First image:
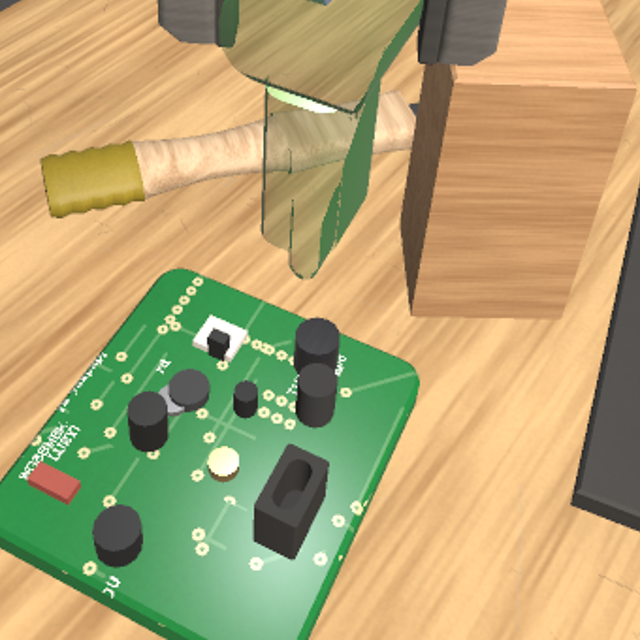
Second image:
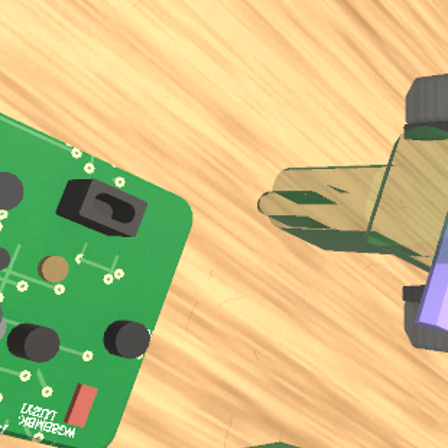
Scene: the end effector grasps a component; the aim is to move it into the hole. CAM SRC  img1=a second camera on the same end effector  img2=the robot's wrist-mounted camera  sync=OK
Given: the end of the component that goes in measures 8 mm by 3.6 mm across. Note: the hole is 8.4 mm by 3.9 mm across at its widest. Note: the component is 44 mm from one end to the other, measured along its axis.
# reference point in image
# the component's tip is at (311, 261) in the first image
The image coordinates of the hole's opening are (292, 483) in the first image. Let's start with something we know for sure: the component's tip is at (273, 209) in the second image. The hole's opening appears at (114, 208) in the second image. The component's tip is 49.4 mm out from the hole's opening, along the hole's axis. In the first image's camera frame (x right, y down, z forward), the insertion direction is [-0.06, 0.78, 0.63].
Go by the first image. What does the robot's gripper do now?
It's lined up and straight, so guide it straight in.
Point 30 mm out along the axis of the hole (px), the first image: (302, 361)
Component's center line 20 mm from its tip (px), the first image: (321, 135)
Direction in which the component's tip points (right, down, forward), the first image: [-0.06, 0.78, 0.62]
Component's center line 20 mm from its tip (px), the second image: (361, 210)
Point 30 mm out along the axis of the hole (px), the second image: (202, 209)
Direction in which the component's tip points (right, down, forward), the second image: [-0.72, -0.01, 0.70]
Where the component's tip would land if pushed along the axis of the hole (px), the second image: (114, 208)
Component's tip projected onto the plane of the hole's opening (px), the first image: (292, 483)
